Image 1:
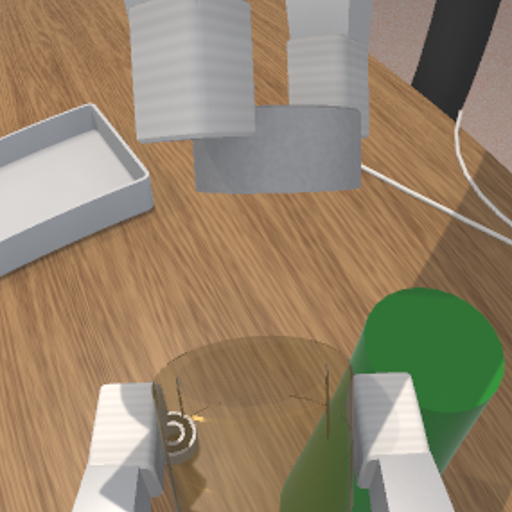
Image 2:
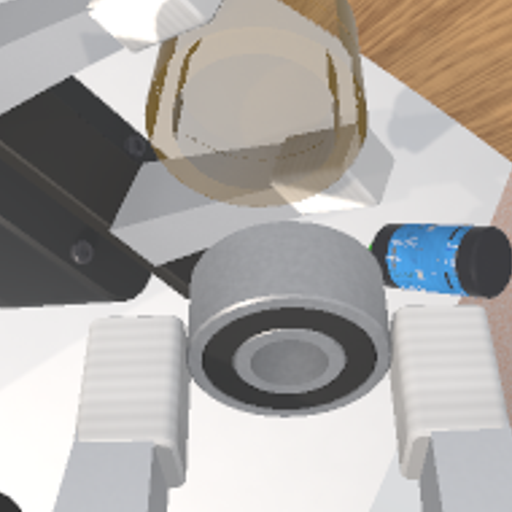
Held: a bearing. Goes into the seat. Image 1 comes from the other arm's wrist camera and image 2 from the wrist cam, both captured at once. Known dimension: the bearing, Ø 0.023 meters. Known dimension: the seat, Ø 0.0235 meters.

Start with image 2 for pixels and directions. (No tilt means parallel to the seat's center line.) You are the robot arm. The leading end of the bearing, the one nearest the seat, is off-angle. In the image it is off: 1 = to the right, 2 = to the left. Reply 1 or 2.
2
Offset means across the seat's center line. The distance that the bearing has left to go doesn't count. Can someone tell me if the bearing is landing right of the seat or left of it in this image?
It's landing right of it.
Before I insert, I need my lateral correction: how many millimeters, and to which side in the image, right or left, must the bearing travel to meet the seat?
4.6 mm, left
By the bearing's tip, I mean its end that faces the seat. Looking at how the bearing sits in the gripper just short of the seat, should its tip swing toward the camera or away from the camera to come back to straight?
Its tip should swing 2.3° away from the camera.
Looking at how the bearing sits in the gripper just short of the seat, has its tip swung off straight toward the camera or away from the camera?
Its tip has swung 2.3° toward the camera.
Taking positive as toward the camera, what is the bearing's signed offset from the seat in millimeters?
-4.3 mm
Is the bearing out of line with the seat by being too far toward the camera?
No
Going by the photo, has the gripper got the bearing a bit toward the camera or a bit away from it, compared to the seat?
A bit away from the camera, 4.3 mm.
